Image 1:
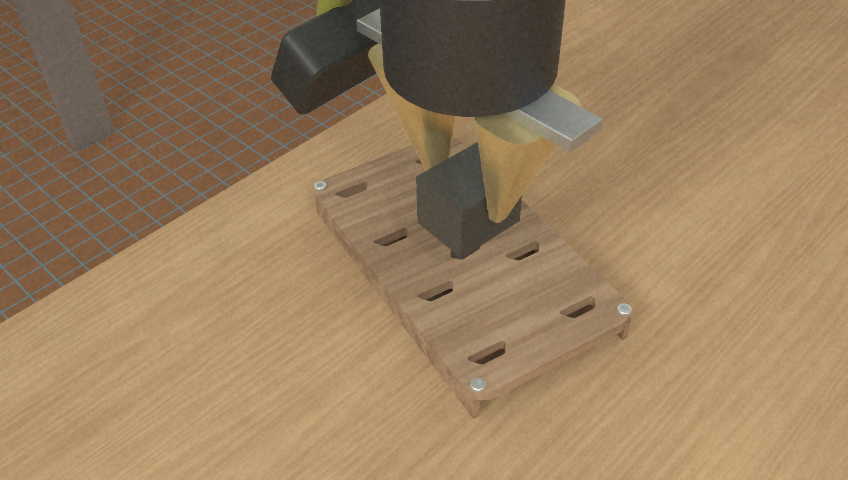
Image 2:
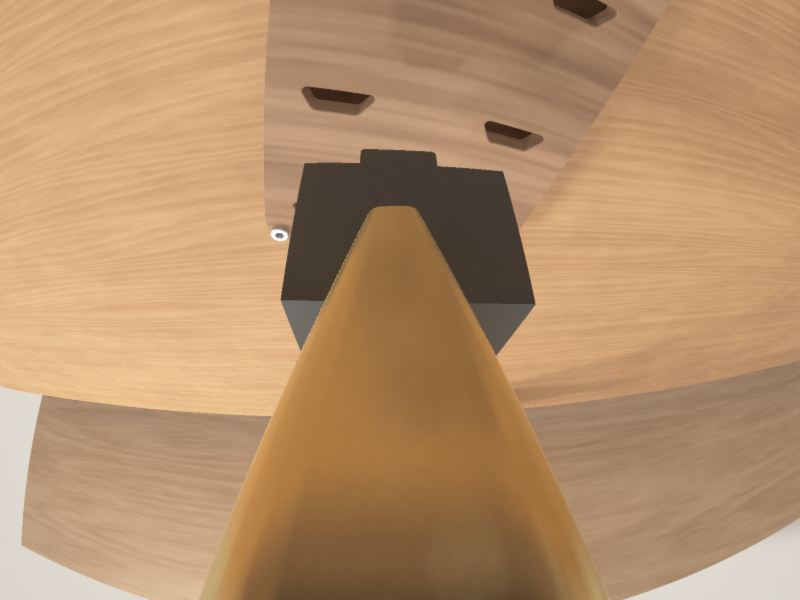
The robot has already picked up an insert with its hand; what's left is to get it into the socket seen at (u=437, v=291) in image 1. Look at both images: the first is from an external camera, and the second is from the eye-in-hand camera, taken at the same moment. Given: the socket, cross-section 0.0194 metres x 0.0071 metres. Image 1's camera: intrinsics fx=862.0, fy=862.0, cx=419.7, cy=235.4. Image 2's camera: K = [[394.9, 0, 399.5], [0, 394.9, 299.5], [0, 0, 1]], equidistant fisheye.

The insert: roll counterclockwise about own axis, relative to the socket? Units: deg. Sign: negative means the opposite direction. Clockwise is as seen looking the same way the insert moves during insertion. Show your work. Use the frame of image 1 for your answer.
Across its tip, its midline runs from [455, 259] to [480, 243]
Matched to the socket, that would run from [453, 257] to [482, 245]
So it's rolled about 9° counterclockwise
Answer: 9

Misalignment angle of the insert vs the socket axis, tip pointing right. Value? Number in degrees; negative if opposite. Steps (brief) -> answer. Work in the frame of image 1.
Tip at [467, 251]
30 mm back along its center line: [469, 204]
If it were straight, that would be at [467, 203]
The difference has a component of 1.1 px right
At about 2.25 px/mm, that's 1.1 / 2.25 = 0.5 mm
Its back end leans asin(0.5 / 30) = 1° that way, so its tip points left
Answer: -1

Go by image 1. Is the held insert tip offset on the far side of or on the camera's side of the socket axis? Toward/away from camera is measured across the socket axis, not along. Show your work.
Image 1: tip at [467, 251], socket at [437, 291]
Image 2: tip at [397, 157], socket at [337, 102]
Let g be the gap along the axis, d the offset away from image 1's camera, and s the offset to the right in image 1
s ≈ 14.4 mm
In image 1 it looks 18.3 mm out along the axis: 0.68 g + 0.74 d - 0.02 s = 18.3
In image 2 it looks 10.7 mm out along the axis: 0.51 g - 0.74 d + 0.44 s = 10.7
Solving: g = 19.3 mm, d = 7.4 mm
Answer: Far side

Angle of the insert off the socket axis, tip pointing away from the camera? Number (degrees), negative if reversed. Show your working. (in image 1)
If it were straight, the insert would be seen about 45° from end-on
It's seen about 44° from end-on
Its back end leans 45 - 44 = 1° towards the camera, so its tip points away from the camera
Answer: 1

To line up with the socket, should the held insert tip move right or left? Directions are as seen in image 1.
Left

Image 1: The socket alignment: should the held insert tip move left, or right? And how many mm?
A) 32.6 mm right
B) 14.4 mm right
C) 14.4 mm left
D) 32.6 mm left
C

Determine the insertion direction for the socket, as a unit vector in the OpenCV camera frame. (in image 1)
[0.04, 0.72, 0.69]

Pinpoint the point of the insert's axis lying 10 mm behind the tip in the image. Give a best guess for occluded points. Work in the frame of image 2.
[398, 186]

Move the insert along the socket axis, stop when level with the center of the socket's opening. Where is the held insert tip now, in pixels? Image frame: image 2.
[396, 114]

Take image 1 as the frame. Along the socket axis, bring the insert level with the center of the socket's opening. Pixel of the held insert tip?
[467, 279]

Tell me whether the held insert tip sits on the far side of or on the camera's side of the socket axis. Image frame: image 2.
Far side

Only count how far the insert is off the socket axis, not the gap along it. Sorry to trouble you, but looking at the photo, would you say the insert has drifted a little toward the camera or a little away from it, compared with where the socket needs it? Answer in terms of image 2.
away

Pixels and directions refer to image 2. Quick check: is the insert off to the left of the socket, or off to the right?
It's off to the right.

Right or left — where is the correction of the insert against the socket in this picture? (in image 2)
Left
